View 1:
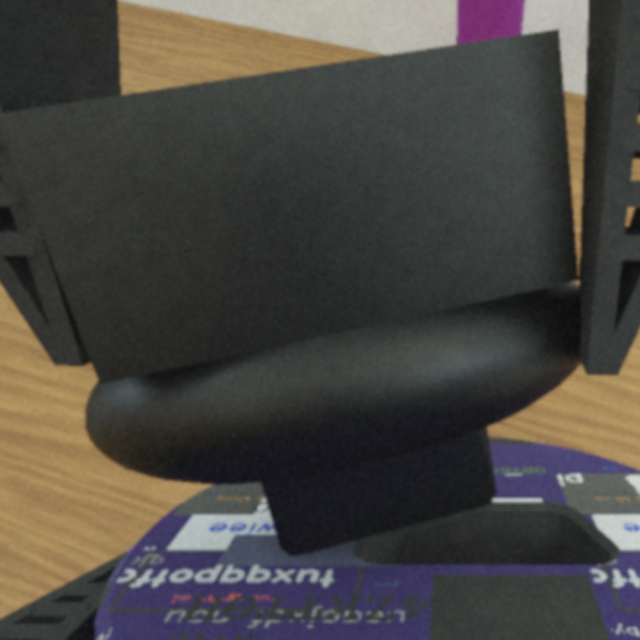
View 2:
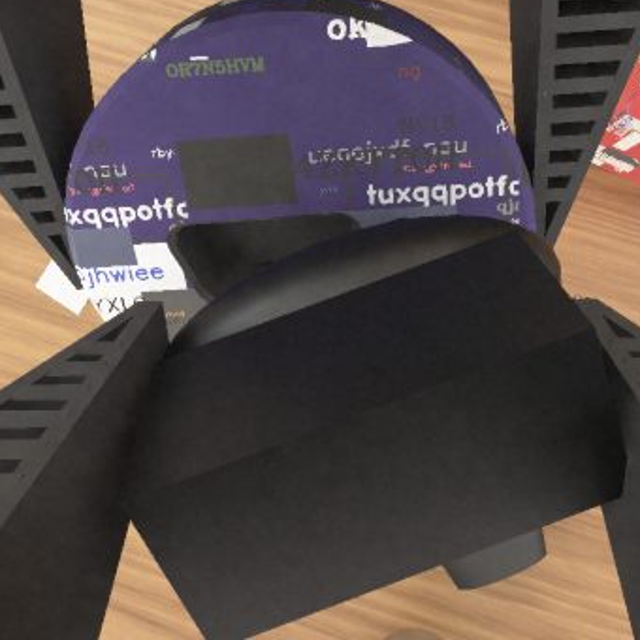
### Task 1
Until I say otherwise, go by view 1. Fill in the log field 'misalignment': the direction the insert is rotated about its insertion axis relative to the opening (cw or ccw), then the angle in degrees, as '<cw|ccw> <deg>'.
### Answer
ccw 14
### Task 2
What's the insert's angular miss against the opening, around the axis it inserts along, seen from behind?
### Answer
14 degrees counterclockwise
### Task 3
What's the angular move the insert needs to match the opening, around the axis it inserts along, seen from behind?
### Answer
14 degrees clockwise
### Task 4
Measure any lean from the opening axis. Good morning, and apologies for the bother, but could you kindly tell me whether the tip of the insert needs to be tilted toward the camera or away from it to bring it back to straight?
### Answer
Toward
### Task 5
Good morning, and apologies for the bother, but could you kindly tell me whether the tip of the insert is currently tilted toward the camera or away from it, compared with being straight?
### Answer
Away
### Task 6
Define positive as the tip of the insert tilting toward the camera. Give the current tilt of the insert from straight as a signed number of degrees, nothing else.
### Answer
-5
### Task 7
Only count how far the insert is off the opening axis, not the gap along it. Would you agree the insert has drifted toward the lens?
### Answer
No
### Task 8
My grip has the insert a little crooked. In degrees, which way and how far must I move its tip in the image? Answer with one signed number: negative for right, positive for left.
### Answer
9°
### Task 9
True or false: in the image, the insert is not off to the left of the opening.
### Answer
False
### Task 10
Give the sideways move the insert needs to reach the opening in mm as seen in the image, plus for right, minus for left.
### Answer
+12.1 mm
